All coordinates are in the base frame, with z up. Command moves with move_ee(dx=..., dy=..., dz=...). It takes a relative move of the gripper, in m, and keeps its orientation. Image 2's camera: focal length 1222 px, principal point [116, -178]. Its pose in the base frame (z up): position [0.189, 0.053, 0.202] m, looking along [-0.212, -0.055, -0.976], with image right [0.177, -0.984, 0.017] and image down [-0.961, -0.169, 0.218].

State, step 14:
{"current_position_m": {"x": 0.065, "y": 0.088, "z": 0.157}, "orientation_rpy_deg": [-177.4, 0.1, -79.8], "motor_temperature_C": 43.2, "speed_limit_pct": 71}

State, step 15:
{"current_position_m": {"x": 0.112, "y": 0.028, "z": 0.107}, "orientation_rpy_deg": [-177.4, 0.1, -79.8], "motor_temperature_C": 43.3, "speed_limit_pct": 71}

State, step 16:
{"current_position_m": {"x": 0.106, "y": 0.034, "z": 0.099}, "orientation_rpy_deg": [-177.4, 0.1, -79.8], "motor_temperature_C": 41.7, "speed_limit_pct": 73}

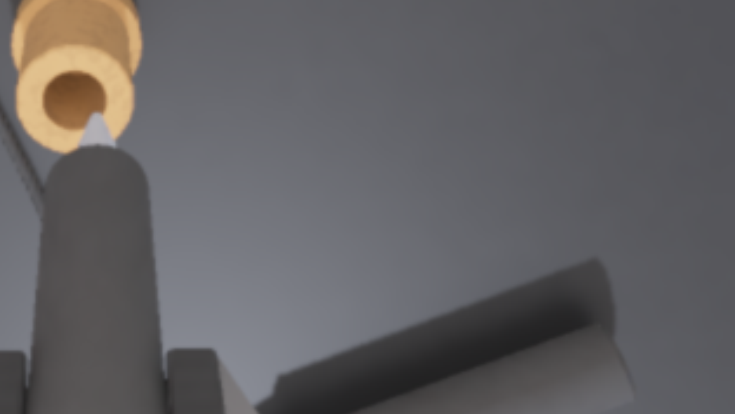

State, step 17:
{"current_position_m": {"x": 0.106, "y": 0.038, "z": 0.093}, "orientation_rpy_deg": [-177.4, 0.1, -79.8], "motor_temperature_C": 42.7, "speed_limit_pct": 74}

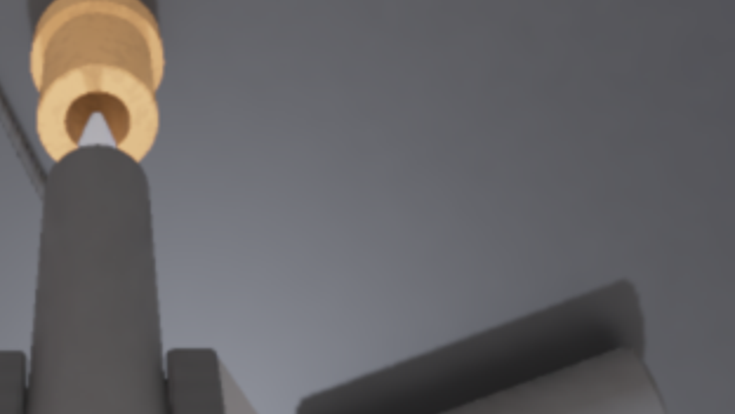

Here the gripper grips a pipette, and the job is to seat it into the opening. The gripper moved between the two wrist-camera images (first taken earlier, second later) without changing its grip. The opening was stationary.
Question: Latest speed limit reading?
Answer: 74%
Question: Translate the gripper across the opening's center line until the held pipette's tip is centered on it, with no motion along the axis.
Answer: move_ee(dx=-0.002, dy=0.000, dz=0.000)
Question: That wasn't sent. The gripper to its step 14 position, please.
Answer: move_ee(dx=-0.041, dy=0.050, dz=0.064)
